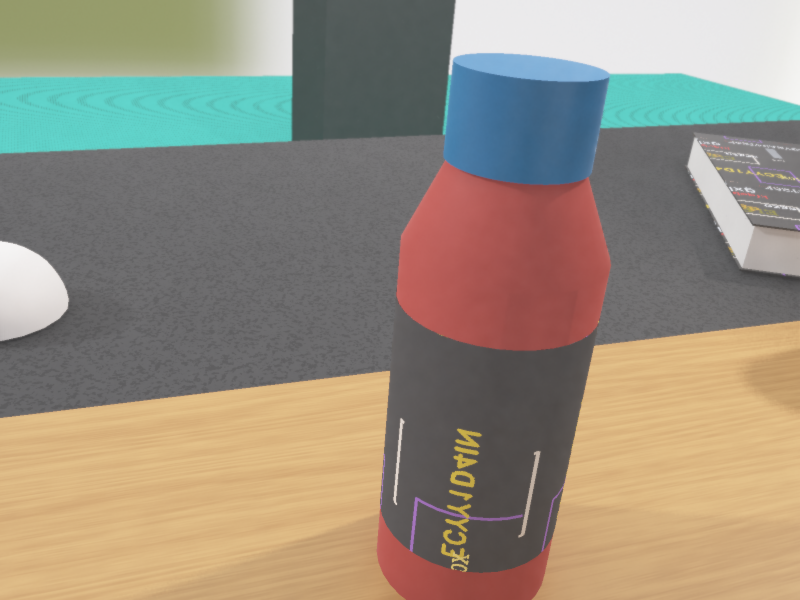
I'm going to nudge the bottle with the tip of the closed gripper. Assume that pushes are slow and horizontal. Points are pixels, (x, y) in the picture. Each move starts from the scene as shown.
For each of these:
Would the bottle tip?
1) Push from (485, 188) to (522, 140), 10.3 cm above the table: Yes
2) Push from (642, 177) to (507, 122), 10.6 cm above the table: Yes
